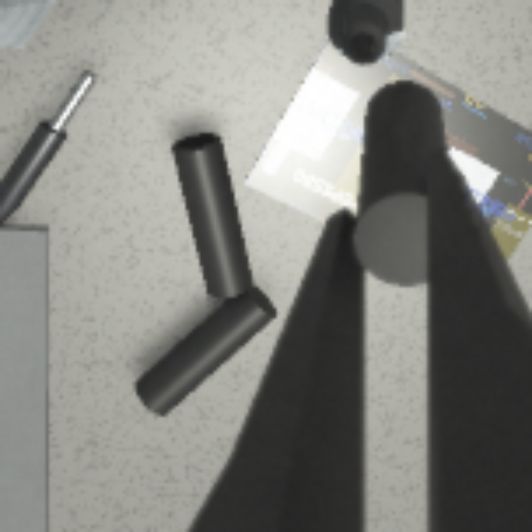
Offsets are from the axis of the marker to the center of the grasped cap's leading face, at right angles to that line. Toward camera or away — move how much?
10 mm toward the camera.

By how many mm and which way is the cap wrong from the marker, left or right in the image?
8 mm right
